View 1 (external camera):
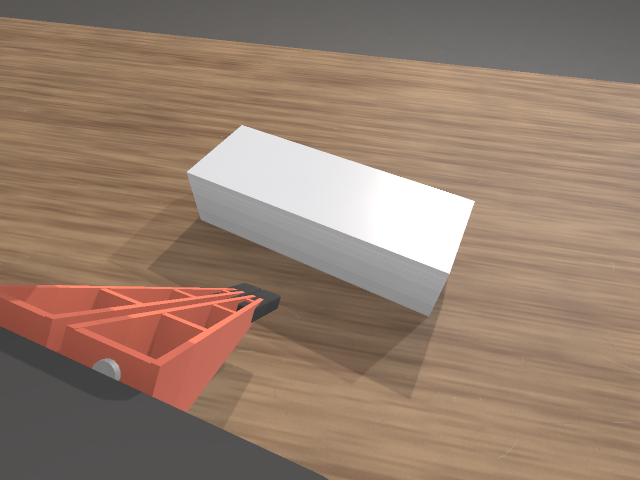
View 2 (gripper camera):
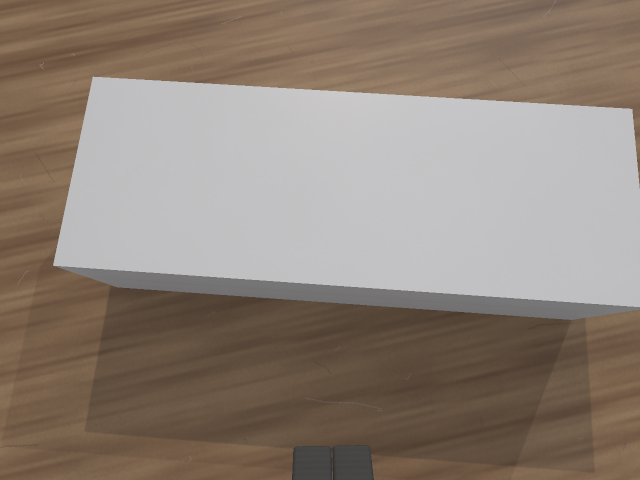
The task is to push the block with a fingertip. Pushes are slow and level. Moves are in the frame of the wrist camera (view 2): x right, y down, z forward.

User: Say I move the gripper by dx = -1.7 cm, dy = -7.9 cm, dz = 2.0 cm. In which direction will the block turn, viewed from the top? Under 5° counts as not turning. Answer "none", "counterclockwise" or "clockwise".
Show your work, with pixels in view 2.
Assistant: The push goes from (331, 453) to (275, 163).
In view 2, it goes mostly up.
The center of mass is at (349, 206).
The push's line passes left of the center of mass.
Pushing up, left of the center of mass, turns it clockwise.
Answer: clockwise
